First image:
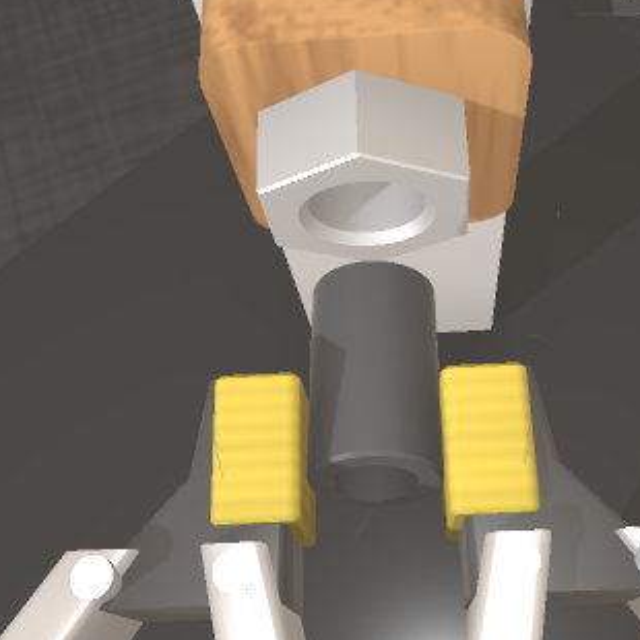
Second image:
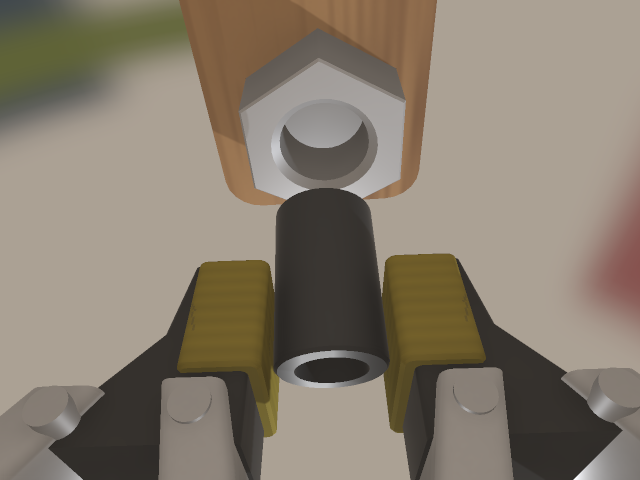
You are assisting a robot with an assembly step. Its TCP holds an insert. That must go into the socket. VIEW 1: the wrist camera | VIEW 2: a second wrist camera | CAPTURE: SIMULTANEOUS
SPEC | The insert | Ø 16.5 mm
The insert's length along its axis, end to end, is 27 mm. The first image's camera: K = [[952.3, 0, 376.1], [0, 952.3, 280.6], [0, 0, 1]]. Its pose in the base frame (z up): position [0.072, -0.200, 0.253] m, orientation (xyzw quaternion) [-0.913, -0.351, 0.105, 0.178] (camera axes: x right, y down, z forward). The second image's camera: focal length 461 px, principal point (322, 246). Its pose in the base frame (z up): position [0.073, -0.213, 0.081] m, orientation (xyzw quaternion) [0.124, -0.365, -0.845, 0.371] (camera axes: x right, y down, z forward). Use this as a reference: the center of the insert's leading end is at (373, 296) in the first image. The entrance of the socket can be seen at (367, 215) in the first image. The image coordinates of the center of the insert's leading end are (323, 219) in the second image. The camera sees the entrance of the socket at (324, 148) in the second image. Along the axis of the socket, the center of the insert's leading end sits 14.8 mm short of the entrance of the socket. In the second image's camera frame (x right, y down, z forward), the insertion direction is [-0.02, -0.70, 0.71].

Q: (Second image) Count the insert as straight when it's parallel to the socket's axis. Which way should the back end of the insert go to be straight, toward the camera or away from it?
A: Toward the camera, by 11°.
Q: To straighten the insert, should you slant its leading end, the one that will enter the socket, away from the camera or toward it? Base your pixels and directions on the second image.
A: away
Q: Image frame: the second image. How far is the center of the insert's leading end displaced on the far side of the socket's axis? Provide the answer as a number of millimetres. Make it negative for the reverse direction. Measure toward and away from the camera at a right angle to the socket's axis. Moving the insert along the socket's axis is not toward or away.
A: 4.7
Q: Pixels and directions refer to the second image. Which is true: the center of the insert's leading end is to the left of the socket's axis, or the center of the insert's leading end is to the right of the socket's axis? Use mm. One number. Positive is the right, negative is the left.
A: -0.6
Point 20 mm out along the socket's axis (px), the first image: (372, 344)
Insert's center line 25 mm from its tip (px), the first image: (375, 468)
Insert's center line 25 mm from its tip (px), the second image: (331, 358)
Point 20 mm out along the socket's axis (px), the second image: (327, 218)
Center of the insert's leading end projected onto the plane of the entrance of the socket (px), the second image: (322, 169)
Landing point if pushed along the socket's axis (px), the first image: (370, 200)
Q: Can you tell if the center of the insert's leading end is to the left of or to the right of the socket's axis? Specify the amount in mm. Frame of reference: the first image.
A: Right, 0.5 mm
